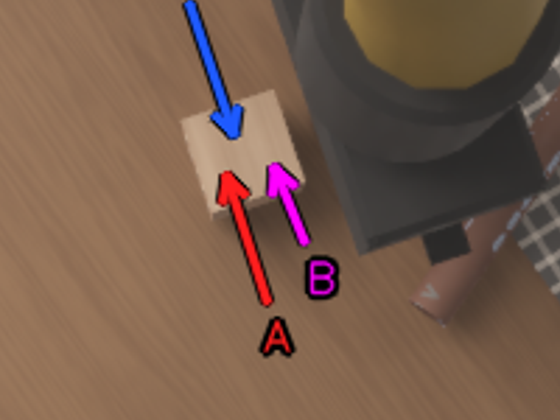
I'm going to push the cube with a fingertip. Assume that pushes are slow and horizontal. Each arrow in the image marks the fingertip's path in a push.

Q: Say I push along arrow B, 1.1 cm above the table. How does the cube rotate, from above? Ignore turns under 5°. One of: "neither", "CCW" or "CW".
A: CCW
